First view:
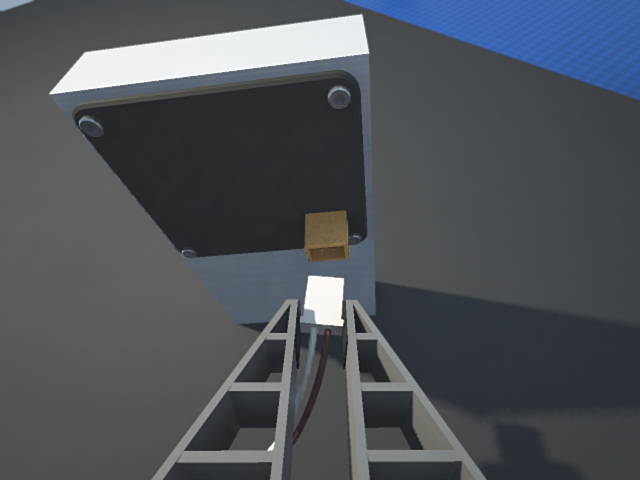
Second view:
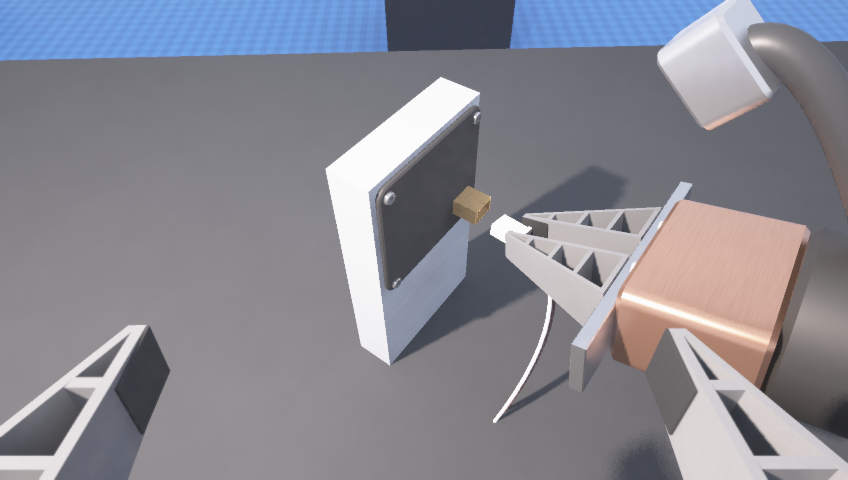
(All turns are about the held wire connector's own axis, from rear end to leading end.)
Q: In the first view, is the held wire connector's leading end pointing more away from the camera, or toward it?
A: Away
